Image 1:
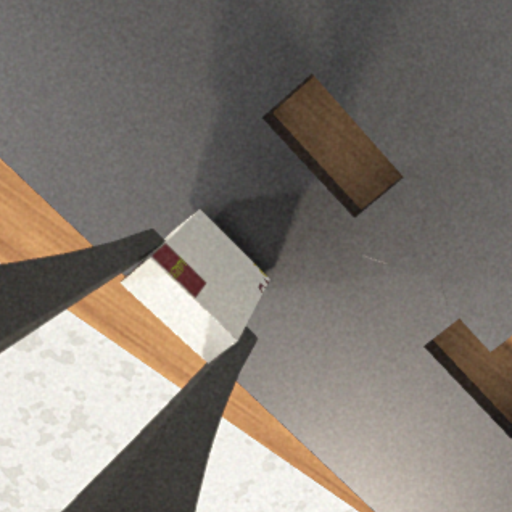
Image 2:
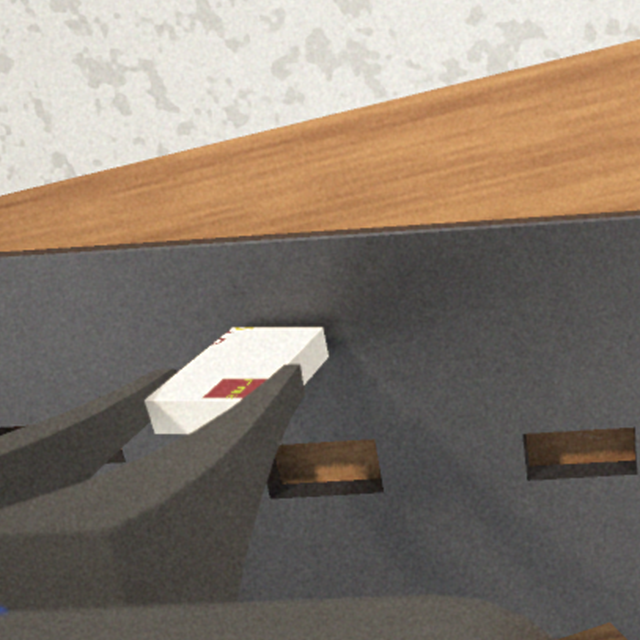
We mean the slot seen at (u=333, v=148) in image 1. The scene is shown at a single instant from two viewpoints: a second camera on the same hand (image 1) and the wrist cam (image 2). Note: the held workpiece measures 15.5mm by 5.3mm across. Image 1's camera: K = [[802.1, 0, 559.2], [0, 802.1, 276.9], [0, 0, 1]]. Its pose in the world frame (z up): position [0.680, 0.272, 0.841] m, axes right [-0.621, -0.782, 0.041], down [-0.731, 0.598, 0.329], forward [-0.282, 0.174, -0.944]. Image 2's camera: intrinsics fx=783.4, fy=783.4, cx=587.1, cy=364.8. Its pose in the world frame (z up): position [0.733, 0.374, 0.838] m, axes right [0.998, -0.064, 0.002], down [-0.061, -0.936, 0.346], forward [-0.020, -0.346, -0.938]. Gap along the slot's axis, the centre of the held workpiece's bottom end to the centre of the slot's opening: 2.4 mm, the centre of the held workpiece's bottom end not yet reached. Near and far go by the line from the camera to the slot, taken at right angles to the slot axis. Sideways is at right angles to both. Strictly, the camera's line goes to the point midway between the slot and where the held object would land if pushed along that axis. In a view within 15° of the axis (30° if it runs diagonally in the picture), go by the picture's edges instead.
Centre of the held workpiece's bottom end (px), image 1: (223, 254)
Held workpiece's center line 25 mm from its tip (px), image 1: (180, 311)
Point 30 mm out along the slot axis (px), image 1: (279, 190)
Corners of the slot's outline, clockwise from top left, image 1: (261, 117), (312, 73), (403, 177), (354, 218)
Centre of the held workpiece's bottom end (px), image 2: (280, 342)
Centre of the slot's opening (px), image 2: (321, 469)
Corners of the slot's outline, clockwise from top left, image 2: (257, 446), (374, 439), (384, 492), (270, 499)
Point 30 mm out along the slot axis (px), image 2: (256, 567)
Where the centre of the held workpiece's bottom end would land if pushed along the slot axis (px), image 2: (286, 337)
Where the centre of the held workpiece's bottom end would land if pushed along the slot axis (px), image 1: (228, 250)
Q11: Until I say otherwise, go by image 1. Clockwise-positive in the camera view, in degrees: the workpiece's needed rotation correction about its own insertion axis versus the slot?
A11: -2°
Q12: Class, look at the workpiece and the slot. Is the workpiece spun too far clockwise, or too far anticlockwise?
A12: clockwise
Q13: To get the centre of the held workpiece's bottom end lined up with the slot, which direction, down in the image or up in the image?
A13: Up
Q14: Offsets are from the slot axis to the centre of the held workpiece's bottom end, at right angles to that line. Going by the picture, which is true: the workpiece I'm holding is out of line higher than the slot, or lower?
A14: lower
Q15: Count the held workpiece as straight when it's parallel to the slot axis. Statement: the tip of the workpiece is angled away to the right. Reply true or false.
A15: false
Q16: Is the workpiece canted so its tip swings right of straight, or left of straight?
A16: Left
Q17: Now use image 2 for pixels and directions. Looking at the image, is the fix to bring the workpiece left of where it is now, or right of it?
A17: The fix is to bring it right.
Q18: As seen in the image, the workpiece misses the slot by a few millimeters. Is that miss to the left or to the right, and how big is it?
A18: To the left, 19 mm
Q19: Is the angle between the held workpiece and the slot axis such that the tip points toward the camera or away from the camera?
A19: Toward
